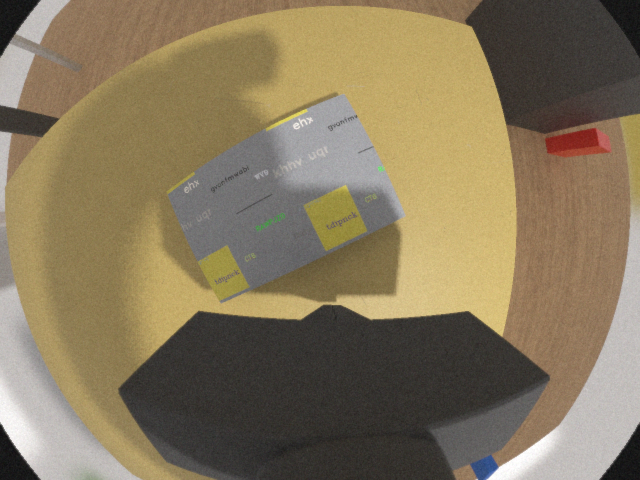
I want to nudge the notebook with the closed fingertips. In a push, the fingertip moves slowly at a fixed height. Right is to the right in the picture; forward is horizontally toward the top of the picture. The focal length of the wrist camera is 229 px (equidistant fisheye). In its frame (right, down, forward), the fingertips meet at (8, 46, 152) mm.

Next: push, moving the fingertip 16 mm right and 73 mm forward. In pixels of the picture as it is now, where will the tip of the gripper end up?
(357, 198)

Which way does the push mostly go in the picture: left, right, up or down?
up

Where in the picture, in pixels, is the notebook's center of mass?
(277, 199)

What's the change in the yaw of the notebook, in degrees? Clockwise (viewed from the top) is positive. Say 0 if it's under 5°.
-20
